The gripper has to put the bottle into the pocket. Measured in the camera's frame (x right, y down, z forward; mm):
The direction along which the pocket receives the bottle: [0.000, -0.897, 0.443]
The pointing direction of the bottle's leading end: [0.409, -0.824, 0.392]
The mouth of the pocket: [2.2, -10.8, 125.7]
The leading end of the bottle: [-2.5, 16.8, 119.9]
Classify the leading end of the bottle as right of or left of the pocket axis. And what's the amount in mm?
Left, 5 mm
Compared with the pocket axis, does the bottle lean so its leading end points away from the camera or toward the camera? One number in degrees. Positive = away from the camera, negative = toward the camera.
-1
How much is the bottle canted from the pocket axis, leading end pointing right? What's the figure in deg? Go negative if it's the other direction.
24
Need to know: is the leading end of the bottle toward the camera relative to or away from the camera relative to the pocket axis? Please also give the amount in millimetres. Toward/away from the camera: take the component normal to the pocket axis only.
Away, 7 mm
